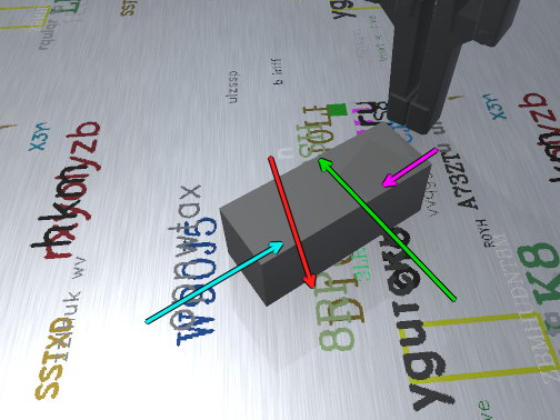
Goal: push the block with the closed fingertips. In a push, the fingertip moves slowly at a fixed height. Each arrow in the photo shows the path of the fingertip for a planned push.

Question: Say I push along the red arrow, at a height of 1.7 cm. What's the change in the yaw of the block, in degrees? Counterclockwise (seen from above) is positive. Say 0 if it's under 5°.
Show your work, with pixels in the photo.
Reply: The push goes from (270, 158) to (312, 285).
In the photo, it goes mostly down.
The center of mass is at (328, 209). Projected to the push's height, it's at (328, 203).
The push's line passes left of the center of mass.
Pushing down, left of the center of mass, turns it counterclockwise.
Answer: 53
